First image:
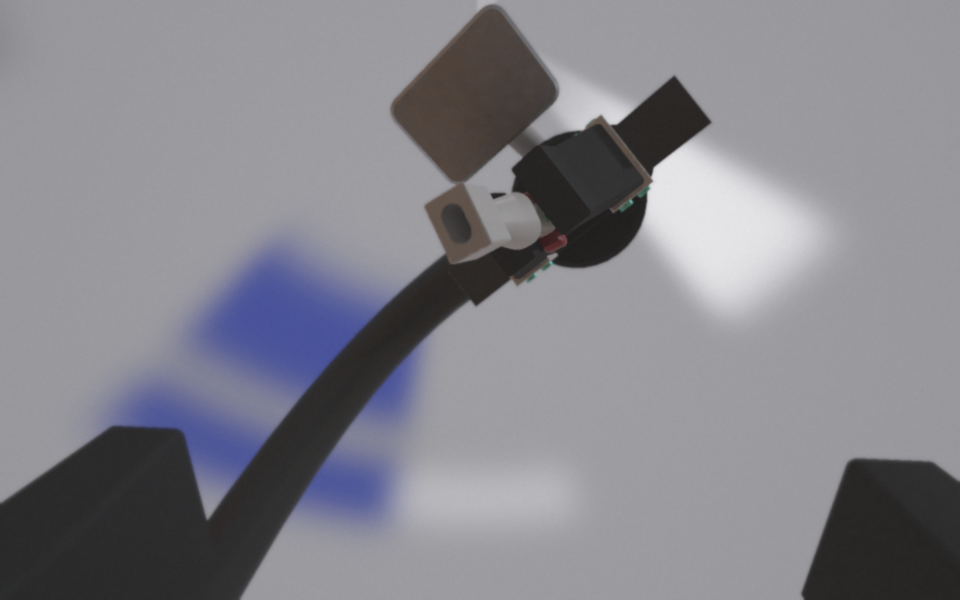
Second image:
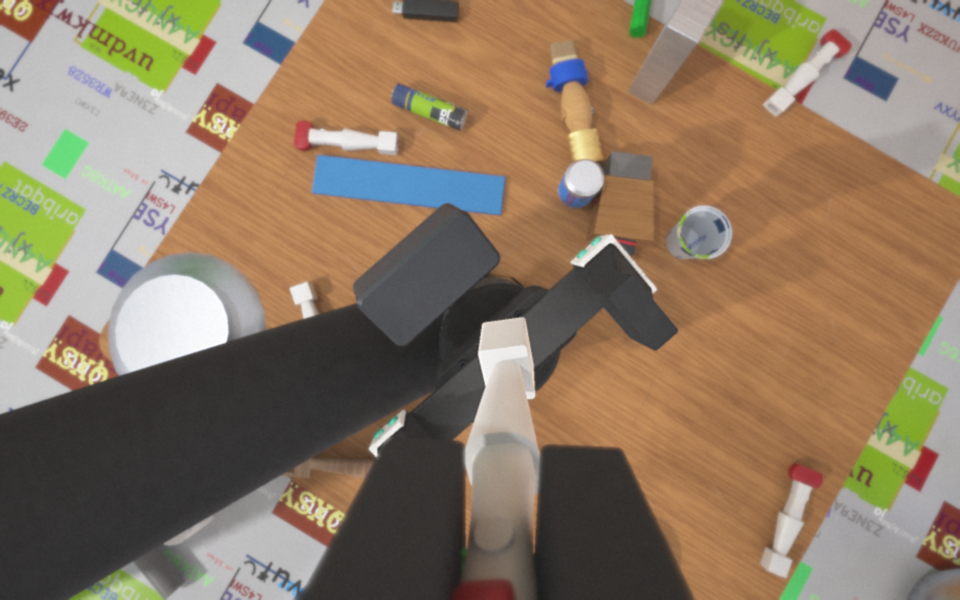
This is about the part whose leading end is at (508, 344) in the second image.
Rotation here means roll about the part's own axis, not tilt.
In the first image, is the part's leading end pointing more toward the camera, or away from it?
toward
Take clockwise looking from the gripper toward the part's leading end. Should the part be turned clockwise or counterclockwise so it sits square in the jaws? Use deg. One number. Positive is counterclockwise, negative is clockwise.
-11
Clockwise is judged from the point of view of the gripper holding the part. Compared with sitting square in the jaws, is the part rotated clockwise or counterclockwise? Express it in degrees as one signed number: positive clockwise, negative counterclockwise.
-11
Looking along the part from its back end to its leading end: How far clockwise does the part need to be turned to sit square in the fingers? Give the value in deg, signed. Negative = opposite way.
11
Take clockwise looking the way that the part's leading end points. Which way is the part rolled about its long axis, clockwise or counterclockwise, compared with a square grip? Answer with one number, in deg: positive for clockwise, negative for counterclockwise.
-11
